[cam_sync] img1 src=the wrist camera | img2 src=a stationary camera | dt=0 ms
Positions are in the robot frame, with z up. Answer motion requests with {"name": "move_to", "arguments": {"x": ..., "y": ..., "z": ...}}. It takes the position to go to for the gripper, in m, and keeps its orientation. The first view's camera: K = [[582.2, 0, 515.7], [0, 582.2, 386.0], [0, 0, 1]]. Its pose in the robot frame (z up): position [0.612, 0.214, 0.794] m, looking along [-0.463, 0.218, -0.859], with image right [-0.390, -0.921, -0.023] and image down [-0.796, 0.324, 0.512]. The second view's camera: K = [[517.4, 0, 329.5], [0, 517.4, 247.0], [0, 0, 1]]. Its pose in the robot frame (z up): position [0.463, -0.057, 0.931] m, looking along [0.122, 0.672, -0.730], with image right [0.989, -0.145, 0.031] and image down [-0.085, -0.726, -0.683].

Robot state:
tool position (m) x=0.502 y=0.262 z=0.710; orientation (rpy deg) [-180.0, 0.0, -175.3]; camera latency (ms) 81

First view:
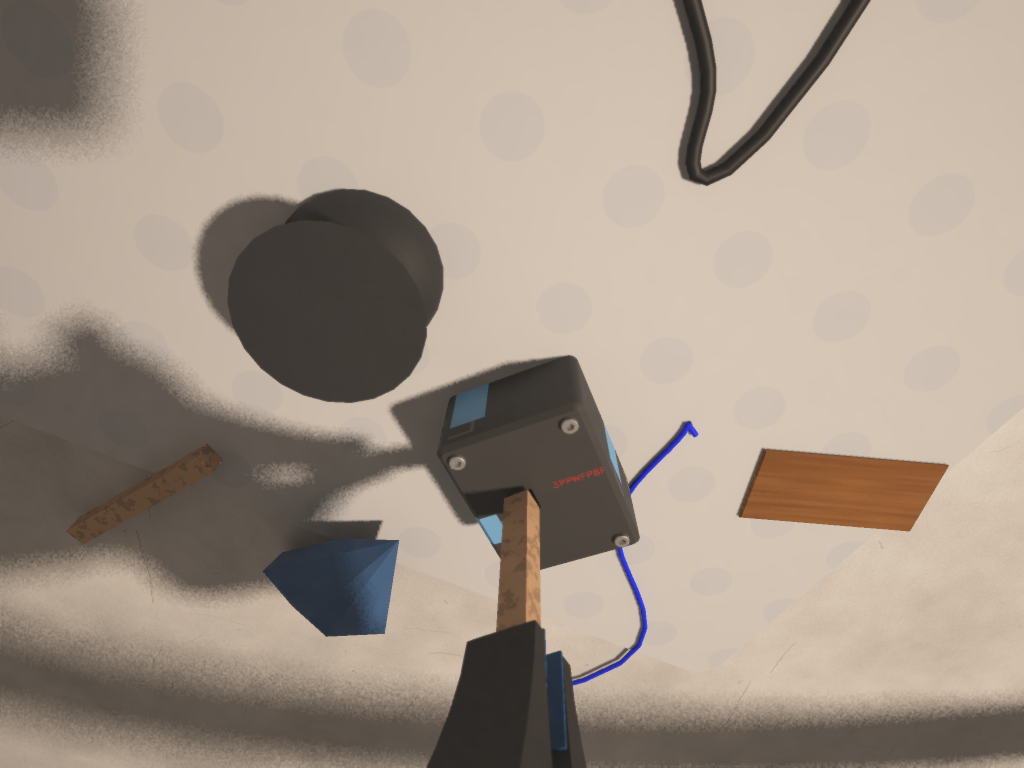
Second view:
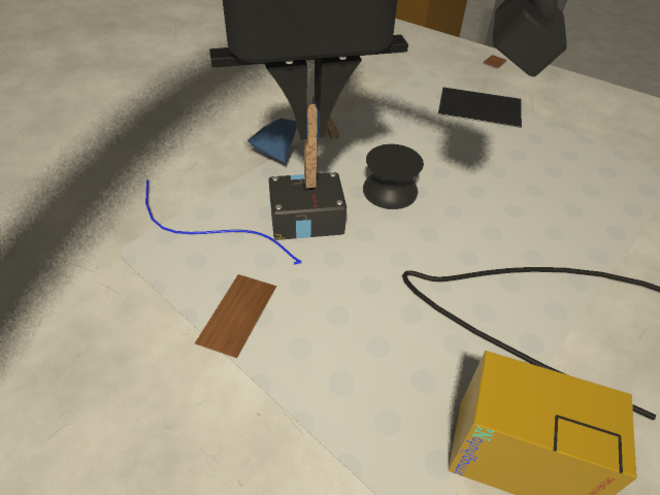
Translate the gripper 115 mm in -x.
{"name": "move_to", "arguments": {"x": 0.387, "y": 0.262, "z": 0.710}}
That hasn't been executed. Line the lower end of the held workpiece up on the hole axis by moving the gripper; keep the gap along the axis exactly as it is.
{"name": "move_to", "arguments": {"x": 0.500, "y": 0.262, "z": 0.710}}
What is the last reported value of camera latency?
81 ms
